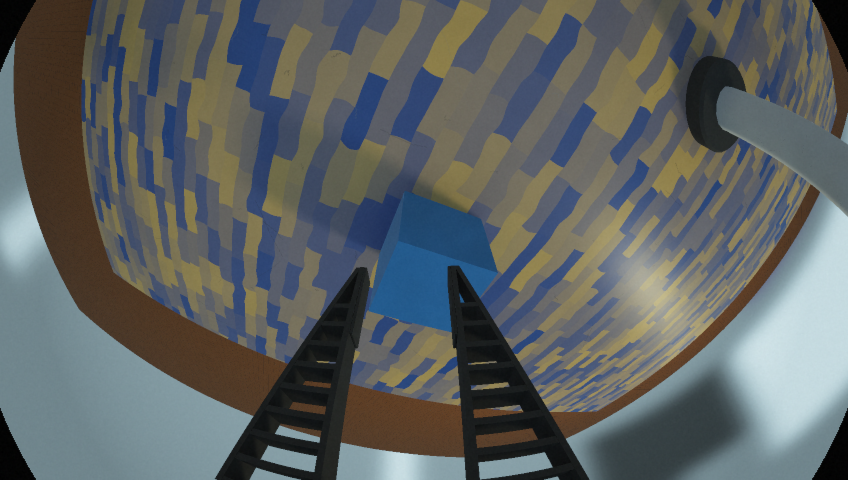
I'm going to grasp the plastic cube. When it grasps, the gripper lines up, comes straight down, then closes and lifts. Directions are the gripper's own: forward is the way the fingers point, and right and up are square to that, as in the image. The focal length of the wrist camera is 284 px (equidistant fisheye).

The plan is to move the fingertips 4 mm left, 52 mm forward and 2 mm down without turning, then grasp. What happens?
A finger catches its edge, and pushes it aside.

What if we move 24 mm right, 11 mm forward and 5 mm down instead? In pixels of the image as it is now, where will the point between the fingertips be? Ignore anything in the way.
[457, 266]

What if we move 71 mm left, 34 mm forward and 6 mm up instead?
[291, 228]
